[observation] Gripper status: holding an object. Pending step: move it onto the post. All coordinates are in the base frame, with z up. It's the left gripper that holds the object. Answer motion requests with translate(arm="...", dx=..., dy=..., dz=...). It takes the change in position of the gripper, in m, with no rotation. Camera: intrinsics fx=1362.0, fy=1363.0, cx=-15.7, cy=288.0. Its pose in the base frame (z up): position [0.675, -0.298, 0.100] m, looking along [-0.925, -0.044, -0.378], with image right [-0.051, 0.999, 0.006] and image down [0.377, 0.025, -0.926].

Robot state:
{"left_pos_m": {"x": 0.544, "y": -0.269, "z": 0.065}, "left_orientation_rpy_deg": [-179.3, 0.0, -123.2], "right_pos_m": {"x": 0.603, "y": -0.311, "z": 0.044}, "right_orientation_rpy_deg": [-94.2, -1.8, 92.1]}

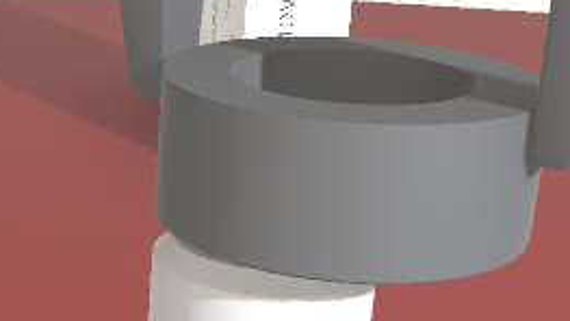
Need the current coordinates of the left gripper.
{"x": 0.544, "y": -0.269, "z": 0.065}
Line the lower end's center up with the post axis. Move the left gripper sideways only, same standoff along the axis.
translate(arm="left", dx=-0.001, dy=-0.007, dz=0.000)
